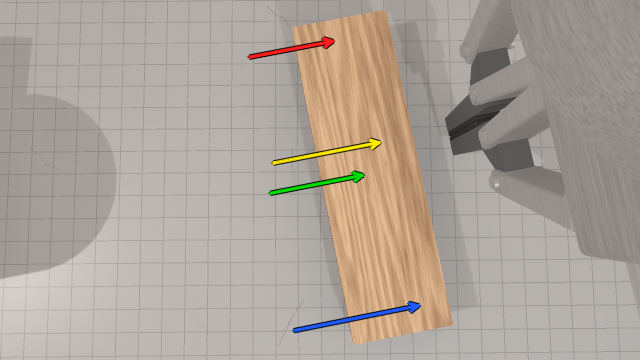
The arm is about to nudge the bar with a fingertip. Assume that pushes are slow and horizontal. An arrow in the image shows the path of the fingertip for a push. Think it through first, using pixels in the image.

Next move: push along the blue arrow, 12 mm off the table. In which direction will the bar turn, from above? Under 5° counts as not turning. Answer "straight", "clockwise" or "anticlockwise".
Center of mass: [367, 174]
Path: [294, 330] to [418, 305]
Looking along the push, its line passes 56 mm right of the center of mass.
Pushing on the right turns it counterclockwise.
Answer: anticlockwise
